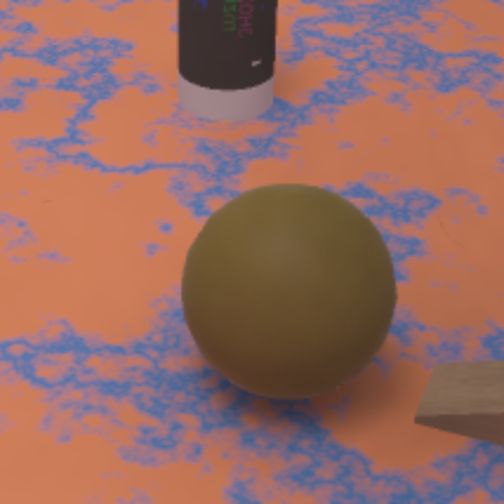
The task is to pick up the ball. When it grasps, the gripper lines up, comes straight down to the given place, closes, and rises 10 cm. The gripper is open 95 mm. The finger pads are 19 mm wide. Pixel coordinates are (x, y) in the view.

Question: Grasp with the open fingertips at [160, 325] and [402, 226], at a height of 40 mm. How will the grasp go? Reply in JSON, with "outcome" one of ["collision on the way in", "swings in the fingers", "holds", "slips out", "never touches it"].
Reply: {"outcome": "holds"}
